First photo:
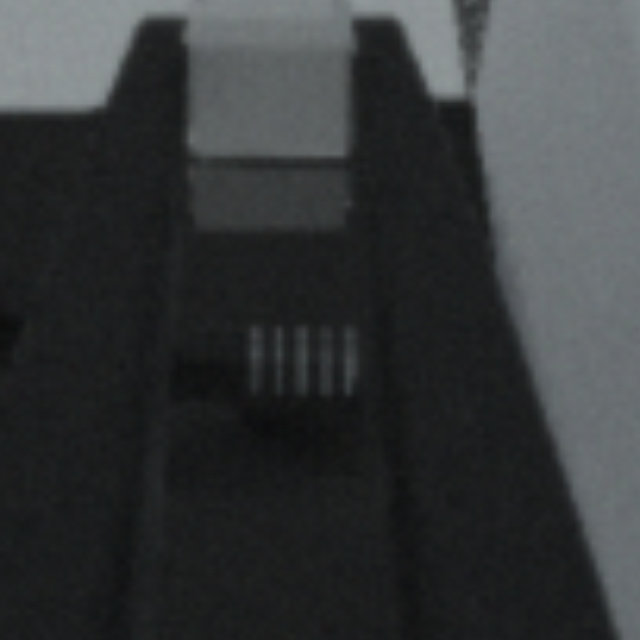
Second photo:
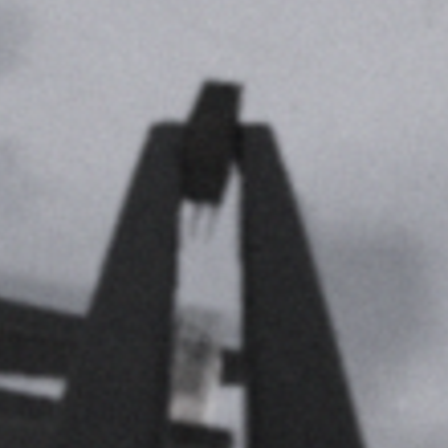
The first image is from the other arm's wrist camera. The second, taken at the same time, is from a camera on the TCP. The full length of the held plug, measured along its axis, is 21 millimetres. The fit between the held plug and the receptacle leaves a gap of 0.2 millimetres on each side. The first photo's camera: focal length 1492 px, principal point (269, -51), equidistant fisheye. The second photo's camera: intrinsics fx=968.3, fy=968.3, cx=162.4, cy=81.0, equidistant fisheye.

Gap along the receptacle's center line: 19.9 mm
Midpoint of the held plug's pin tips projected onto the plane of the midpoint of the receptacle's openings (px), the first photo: (305, 208)
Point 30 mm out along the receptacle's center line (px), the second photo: (209, 177)
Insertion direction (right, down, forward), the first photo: [0.00, -0.83, -0.55]
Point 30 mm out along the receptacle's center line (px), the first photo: (270, 397)
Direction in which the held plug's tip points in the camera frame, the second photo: [-0.05, 0.90, 0.43]
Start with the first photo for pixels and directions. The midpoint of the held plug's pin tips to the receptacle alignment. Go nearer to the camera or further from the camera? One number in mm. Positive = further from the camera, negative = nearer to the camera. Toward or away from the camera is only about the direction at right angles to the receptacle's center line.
0.5
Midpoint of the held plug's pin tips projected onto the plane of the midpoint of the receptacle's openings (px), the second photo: (197, 320)
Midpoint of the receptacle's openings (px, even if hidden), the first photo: (270, 204)
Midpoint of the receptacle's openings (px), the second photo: (196, 334)
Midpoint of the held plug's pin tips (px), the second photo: (206, 221)
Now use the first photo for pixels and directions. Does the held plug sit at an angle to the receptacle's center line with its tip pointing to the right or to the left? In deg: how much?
0°
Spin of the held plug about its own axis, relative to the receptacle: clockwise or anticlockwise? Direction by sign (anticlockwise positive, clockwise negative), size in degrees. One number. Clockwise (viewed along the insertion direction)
0
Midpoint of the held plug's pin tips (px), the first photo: (303, 342)
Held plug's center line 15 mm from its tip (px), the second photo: (213, 136)
